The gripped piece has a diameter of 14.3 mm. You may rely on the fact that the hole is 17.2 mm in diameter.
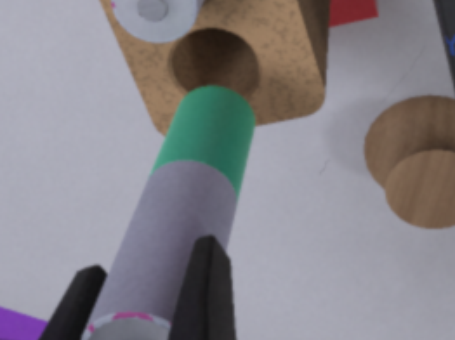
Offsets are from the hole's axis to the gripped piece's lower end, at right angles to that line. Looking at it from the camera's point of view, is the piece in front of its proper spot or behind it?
behind

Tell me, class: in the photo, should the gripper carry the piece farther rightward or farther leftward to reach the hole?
It should carry it farther leftward.

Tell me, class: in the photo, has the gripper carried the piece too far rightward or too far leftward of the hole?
It has carried it too far rightward.

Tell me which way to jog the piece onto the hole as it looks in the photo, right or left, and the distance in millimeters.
Left, 3 millimeters
